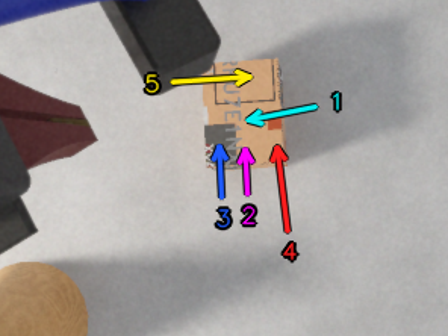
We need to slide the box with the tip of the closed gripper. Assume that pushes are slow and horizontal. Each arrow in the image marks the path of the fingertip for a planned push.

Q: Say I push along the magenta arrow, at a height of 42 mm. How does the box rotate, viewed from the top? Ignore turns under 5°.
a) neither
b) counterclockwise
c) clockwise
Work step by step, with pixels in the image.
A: The push goes from [247, 193] to [245, 149].
In the image, it goes mostly up.
The center of mass is at [245, 116].
The push's line passes through the center of mass.
Pushing up, through the center of mass, slides it with almost no turn.
Answer: a
